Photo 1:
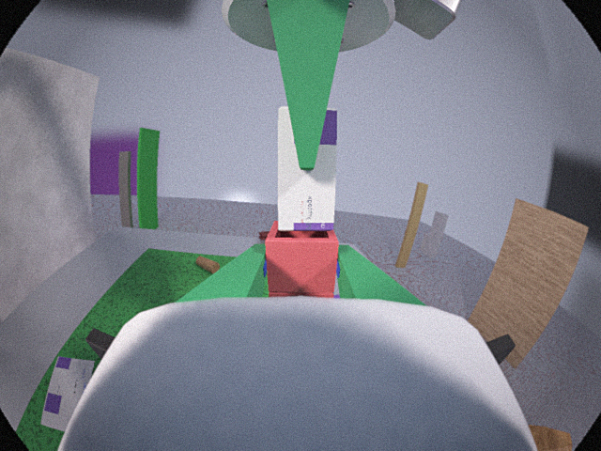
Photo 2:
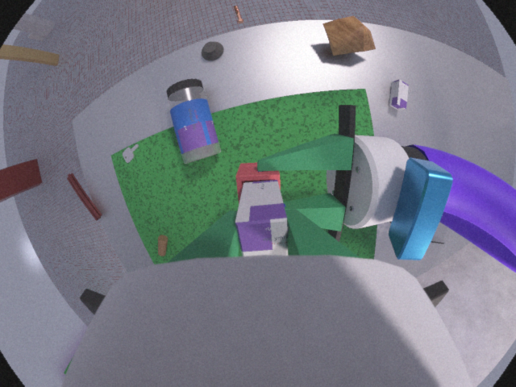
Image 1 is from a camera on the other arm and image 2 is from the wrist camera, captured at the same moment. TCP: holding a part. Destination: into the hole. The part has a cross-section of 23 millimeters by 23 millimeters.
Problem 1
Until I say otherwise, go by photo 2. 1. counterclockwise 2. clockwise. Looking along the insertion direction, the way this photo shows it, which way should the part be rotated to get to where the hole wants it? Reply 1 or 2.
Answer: 2

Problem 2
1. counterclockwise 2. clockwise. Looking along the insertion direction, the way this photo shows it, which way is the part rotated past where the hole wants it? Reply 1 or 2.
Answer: 1

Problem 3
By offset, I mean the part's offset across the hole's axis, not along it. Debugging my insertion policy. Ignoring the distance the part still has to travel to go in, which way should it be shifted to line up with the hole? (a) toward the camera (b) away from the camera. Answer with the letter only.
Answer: b

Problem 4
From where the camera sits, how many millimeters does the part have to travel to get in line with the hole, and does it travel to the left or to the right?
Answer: 2.3 mm, to the left

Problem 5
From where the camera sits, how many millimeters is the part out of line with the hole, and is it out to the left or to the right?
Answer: 2.3 mm, to the right

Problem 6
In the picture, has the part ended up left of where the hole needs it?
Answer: No

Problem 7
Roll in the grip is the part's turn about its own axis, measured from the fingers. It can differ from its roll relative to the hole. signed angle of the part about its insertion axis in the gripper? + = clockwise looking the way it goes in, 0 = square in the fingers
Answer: -4°

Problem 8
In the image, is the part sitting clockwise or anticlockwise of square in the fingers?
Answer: anticlockwise
